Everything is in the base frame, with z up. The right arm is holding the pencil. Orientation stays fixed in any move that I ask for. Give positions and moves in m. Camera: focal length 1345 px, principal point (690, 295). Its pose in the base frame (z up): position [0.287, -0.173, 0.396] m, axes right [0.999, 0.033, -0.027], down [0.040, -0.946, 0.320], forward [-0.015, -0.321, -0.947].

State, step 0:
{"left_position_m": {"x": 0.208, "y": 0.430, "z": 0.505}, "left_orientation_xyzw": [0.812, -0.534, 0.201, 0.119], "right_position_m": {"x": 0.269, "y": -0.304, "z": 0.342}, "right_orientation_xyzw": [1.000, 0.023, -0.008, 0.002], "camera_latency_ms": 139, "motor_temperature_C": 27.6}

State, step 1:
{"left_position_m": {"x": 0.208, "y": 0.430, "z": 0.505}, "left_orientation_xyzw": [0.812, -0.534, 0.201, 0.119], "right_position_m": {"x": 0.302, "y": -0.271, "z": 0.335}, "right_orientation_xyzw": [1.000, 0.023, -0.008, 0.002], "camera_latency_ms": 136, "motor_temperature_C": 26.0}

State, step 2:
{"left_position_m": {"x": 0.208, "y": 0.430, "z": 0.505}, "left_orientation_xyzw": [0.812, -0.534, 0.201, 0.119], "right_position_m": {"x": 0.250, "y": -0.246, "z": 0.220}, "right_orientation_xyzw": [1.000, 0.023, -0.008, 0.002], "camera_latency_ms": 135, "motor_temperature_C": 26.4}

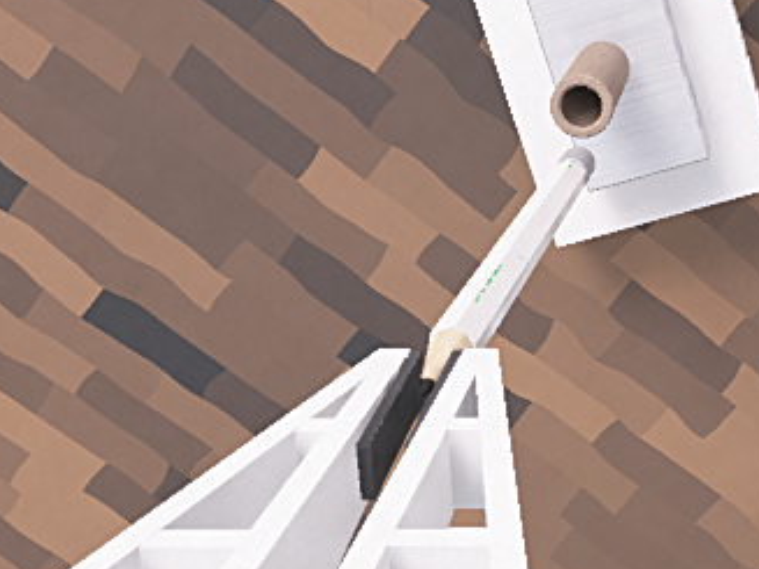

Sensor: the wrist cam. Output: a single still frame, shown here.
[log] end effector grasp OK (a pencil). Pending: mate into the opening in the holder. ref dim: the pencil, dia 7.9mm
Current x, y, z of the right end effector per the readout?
{"x": 0.250, "y": -0.246, "z": 0.220}
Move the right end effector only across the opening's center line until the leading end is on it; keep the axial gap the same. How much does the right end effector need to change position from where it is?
{"x": 0.000, "y": 0.012, "z": 0.000}
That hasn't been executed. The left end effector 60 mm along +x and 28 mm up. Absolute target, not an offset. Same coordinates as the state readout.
{"x": 0.268, "y": 0.430, "z": 0.533}
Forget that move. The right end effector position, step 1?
{"x": 0.302, "y": -0.271, "z": 0.335}
